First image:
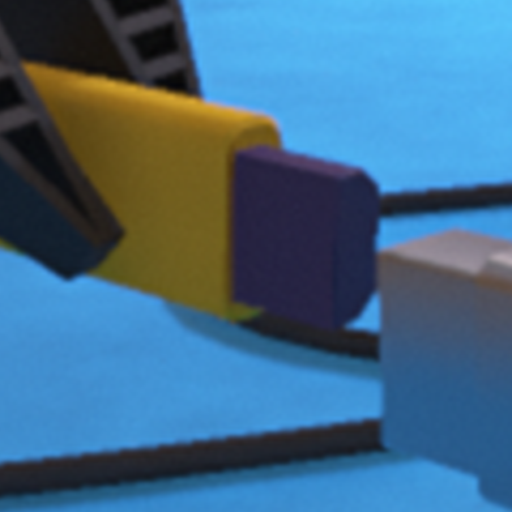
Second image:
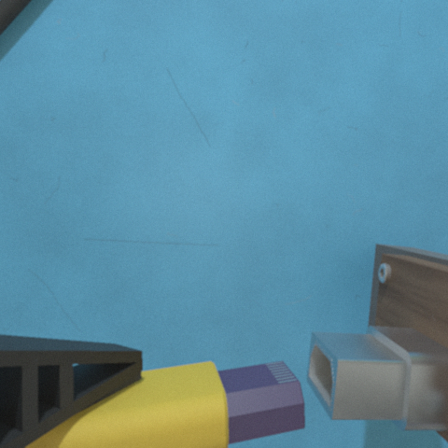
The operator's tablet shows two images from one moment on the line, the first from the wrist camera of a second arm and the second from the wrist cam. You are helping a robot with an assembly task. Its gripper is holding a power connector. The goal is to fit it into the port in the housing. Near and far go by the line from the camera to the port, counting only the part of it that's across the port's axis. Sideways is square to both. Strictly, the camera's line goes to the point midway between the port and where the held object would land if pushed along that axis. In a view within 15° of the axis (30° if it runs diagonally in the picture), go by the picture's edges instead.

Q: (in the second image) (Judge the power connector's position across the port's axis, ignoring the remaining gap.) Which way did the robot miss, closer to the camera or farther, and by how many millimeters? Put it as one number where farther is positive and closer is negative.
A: -7.6 mm
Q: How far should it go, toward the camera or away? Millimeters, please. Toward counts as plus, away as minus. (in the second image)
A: -7.6 mm
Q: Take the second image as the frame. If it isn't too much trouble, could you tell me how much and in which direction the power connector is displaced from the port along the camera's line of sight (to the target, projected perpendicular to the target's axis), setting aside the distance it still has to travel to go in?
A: 7.6 mm toward the camera
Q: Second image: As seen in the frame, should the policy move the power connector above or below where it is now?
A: Above
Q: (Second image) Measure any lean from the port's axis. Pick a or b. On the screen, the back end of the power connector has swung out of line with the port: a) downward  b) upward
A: a
